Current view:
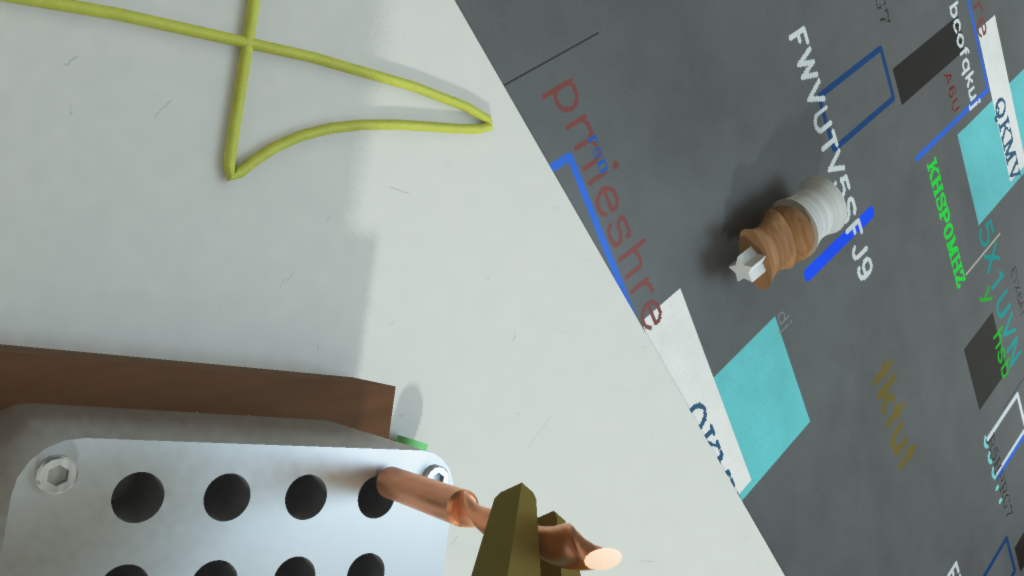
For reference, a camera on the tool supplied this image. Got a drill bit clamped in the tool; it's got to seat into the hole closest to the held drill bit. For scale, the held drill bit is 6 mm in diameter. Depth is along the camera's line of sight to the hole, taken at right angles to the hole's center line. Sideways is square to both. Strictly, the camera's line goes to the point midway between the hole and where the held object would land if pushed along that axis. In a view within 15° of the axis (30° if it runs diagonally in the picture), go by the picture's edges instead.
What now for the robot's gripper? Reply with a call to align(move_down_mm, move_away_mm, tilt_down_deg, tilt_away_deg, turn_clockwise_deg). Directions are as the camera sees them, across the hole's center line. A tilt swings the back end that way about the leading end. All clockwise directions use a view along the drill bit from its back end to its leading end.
align(3.5, -1.1, 0, 8, 0)
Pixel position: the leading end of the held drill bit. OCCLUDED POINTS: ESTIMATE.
(389, 481)
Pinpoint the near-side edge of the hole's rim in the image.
(359, 490)
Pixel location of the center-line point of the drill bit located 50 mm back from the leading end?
(527, 531)
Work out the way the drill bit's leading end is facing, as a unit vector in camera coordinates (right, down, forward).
[-0.52, 0.05, 0.85]
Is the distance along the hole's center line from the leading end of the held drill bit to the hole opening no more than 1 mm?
Yes
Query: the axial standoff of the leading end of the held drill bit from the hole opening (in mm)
0.5 mm
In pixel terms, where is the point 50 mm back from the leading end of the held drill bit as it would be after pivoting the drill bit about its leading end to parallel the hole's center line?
(562, 548)
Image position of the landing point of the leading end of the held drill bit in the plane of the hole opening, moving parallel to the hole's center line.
(388, 481)
